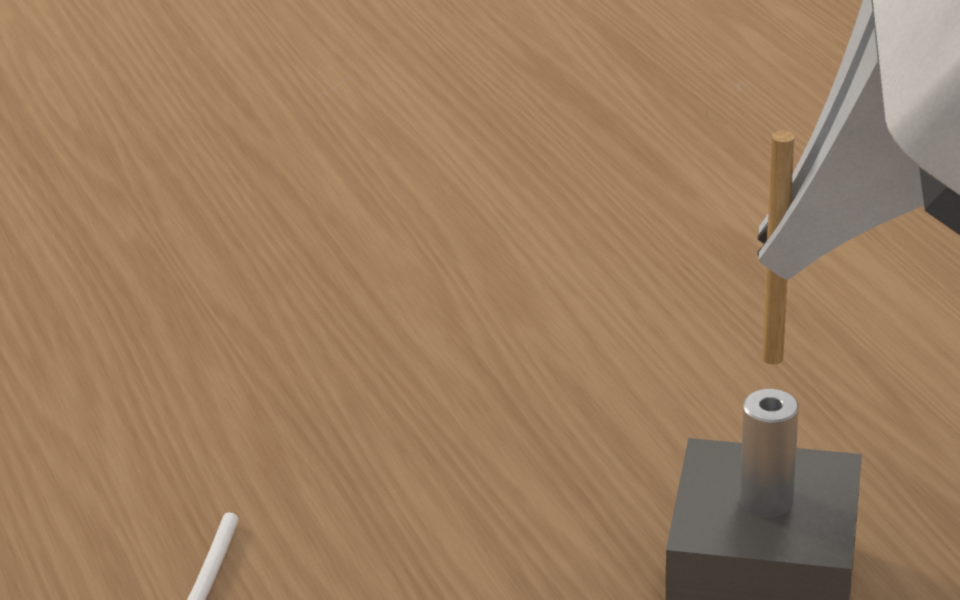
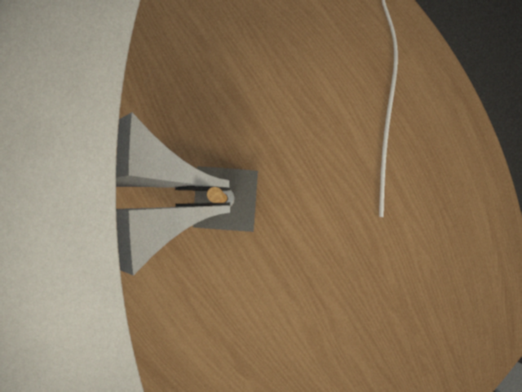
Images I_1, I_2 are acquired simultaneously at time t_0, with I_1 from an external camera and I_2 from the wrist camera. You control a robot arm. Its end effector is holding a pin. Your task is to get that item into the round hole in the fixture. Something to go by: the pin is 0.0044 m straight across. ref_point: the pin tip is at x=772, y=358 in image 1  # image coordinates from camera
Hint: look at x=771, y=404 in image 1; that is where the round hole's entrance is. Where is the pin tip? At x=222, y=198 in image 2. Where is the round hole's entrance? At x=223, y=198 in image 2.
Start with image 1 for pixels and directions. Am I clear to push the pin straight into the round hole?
Yes. It's lined up and straight, so guide it straight in.
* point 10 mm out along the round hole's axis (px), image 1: x=772, y=365
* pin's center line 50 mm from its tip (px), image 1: x=782, y=150
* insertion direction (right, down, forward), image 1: [0.04, 0.83, 0.56]
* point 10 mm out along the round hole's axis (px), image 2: x=222, y=197
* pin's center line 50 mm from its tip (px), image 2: x=215, y=195
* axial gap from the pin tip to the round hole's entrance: 11.9 mm
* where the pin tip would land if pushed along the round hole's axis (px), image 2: x=223, y=198
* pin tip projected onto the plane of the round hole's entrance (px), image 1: x=770, y=404
